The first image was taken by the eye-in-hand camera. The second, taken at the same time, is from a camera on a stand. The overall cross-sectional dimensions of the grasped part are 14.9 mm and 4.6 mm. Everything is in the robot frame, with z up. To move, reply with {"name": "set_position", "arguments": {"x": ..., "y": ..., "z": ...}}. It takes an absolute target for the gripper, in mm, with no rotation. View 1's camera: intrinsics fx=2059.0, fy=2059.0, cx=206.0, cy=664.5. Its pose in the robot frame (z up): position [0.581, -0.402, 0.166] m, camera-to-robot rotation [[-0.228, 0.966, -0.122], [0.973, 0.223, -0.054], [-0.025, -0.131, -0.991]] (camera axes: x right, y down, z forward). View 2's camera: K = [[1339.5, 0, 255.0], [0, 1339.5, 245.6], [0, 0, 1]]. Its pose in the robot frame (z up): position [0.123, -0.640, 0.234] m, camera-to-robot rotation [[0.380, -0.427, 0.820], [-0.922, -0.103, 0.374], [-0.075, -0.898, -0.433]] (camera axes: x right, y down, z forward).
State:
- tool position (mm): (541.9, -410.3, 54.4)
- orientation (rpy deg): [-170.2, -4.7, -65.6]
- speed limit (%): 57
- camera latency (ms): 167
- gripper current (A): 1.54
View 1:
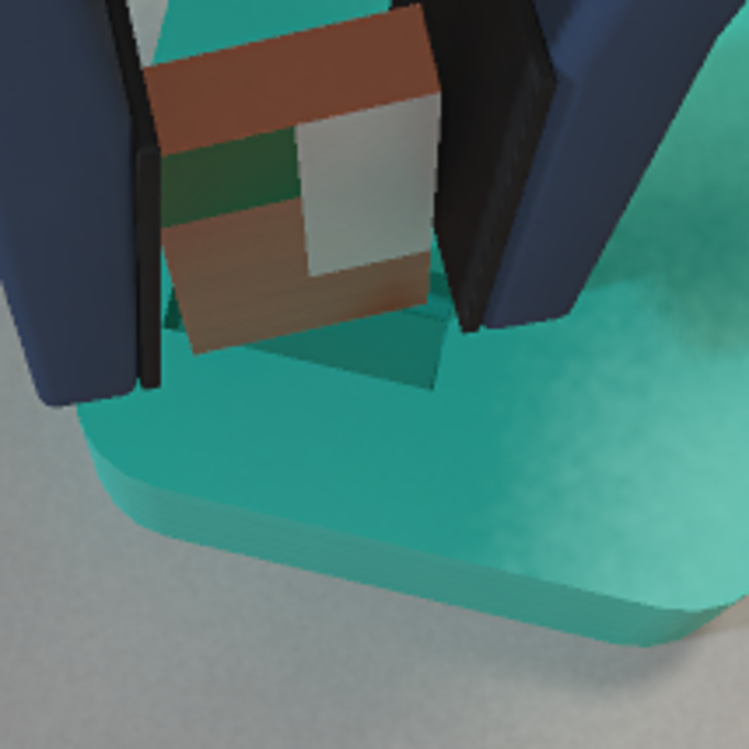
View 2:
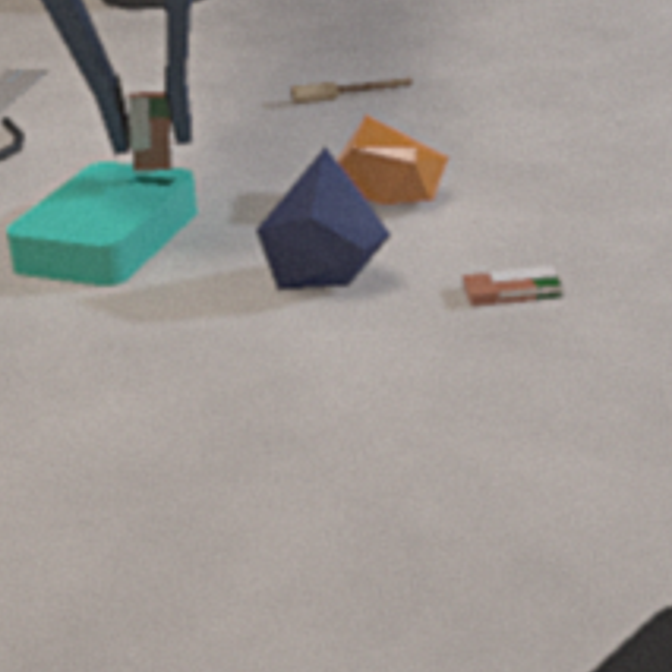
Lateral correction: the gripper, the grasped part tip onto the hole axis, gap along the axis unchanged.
{"name": "set_position", "arguments": {"x": 540.9, "y": -409.9, "z": 54.4}}
